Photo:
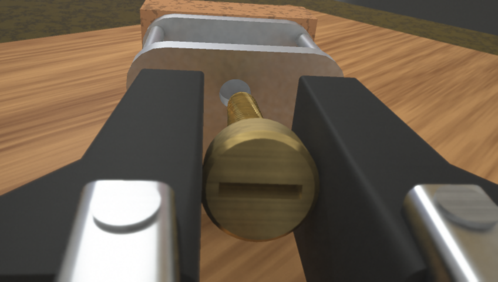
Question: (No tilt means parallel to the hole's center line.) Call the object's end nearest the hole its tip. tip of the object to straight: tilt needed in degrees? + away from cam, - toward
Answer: -15°

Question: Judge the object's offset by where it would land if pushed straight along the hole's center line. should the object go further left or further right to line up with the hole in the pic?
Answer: further left

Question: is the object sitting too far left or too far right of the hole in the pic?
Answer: too far right
